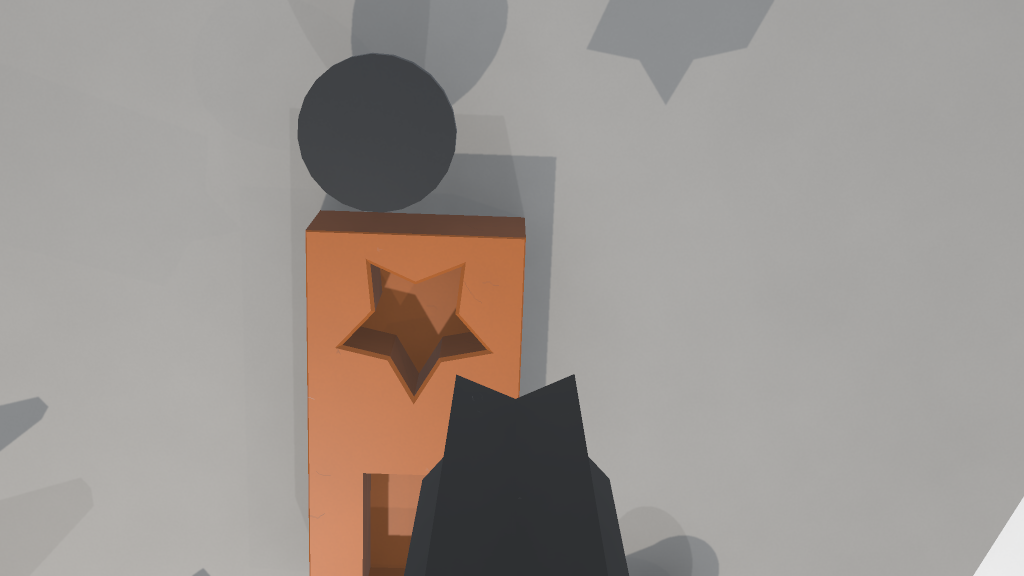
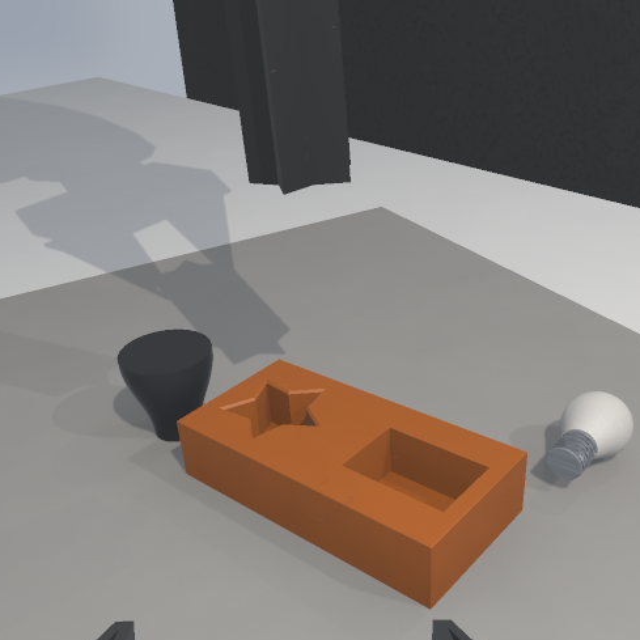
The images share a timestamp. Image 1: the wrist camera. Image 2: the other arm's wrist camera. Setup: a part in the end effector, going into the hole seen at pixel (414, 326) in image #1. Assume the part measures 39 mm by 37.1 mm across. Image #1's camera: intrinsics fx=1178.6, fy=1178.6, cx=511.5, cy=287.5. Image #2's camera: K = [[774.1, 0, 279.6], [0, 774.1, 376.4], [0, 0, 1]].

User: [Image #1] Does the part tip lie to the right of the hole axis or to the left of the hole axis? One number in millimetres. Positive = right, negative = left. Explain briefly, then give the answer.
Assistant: Tip at (515, 450), hole at (414, 326)
Gap along the axis ≈ 84.4 mm
Pushed straight in, it lands at (514, 327)
Its miss has a component of 98.7 px right
Scale that way ≈ 3.63 px/mm
Offset = 98.7 / 3.63 = 27.2 mm
=> 27.2

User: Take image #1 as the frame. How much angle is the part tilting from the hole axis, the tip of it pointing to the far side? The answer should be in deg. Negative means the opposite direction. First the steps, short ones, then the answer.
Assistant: Tip at (515, 450)
50 mm back along its center line: (516, 561)
If it were straight, that would be at (517, 571)
The difference has a component of 10.3 px to the near side
At about 5.42 px/mm, that's 10.3 / 5.42 = 1.9 mm
Its rear end leans asin(1.9 / 50) = 2° that way, so its tip points to the far side
=> 2

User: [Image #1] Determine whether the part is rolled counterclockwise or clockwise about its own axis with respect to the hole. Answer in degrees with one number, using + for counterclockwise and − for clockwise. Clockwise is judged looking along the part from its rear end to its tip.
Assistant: 2
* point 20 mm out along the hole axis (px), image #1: (408, 349)
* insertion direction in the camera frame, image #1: [0.00, -0.27, 0.96]
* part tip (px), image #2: (305, 177)
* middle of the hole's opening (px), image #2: (276, 407)
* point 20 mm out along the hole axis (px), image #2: (271, 363)
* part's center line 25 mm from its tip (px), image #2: (297, 106)
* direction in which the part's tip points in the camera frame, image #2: [0.12, 0.87, 0.48]
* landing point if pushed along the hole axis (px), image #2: (319, 377)

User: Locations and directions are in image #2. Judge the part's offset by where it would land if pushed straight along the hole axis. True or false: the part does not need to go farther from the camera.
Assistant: True

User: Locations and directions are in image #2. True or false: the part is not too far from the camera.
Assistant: False

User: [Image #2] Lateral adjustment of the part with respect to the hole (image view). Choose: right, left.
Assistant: Left
